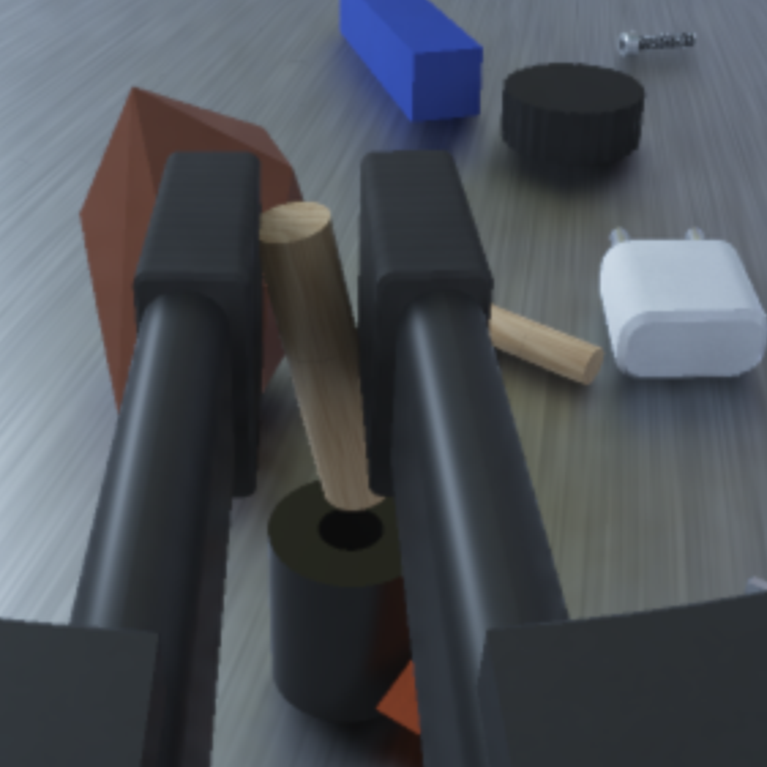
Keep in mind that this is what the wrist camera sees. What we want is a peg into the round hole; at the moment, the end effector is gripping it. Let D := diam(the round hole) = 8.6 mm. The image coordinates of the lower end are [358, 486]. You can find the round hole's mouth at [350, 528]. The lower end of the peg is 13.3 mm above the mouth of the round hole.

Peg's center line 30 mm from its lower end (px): [307, 288]
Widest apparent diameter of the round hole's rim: 66 px
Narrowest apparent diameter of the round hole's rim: 44 px
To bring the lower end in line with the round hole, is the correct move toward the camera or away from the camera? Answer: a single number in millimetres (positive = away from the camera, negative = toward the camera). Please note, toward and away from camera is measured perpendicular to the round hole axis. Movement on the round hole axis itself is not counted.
6
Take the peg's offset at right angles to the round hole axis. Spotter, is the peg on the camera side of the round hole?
Yes
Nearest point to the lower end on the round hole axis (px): [353, 455]
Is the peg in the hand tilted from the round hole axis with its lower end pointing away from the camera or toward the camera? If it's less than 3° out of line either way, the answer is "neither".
neither
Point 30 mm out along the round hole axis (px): [356, 349]
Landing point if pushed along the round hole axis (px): [355, 559]
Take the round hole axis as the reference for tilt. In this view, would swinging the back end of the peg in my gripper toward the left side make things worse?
Yes
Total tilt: 11.9°
